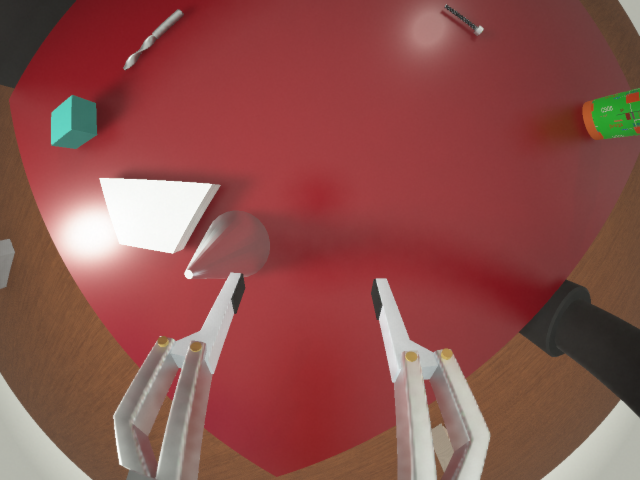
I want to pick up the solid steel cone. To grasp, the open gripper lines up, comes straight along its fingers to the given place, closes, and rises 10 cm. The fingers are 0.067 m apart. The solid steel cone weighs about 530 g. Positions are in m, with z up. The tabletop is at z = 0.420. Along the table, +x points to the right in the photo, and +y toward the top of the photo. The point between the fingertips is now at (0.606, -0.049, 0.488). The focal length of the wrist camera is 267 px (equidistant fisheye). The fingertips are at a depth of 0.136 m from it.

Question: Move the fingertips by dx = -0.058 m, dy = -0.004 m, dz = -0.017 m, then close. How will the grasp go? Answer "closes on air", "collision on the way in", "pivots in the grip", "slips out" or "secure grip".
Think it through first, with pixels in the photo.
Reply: Open fingertips: (168, 274) and (267, 282)
Their height above the table: 0.051 m
Way in: clear.
The fingers overlap it by 0.006 m from their tips.
They meet a corner or a slope.
That's too steep for friction to hold.
Answer: slips out
